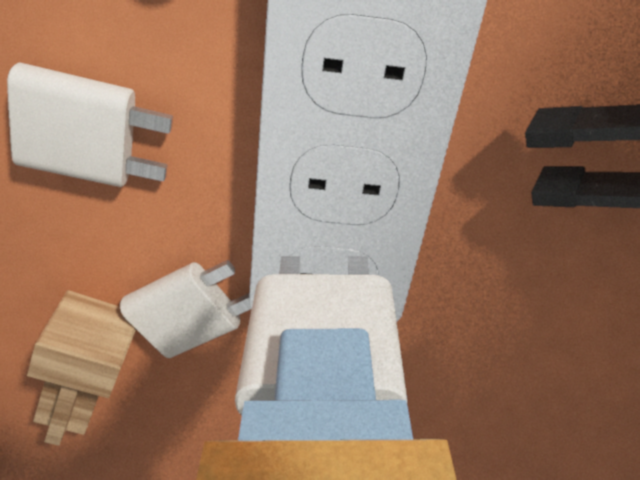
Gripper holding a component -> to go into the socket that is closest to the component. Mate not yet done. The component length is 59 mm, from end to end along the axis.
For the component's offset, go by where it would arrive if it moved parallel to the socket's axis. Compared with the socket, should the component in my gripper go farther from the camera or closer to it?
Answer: It should go closer to the camera.

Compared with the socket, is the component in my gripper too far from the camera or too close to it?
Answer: It's too far from the camera.

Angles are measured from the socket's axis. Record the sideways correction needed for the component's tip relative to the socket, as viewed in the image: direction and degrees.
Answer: Left, 2°

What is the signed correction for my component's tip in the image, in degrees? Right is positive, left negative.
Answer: -2°

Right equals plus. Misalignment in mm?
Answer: -9.1 mm

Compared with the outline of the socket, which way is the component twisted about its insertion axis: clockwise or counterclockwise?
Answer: It's twisted counterclockwise.

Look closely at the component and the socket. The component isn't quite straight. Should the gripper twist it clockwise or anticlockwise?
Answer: clockwise

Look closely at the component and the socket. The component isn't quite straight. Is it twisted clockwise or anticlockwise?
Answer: anticlockwise
